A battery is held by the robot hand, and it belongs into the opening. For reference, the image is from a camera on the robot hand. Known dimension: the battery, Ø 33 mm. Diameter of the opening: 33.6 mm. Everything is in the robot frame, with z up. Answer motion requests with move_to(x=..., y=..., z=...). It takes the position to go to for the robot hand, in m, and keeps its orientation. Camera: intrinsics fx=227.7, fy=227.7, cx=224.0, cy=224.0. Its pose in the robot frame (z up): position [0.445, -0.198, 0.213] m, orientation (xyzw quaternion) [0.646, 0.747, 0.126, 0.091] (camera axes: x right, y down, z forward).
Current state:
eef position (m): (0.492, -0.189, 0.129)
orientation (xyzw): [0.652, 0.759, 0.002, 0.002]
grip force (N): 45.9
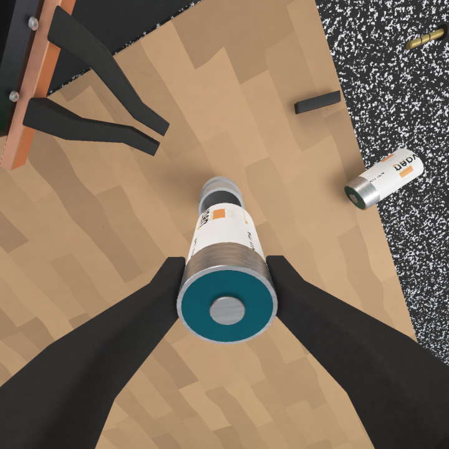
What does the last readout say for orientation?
[0.652, 0.759, 0.002, 0.002]

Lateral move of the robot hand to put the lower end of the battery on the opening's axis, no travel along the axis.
move_to(x=0.496, y=-0.190, z=0.129)

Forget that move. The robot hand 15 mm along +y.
move_to(x=0.492, y=-0.174, z=0.129)
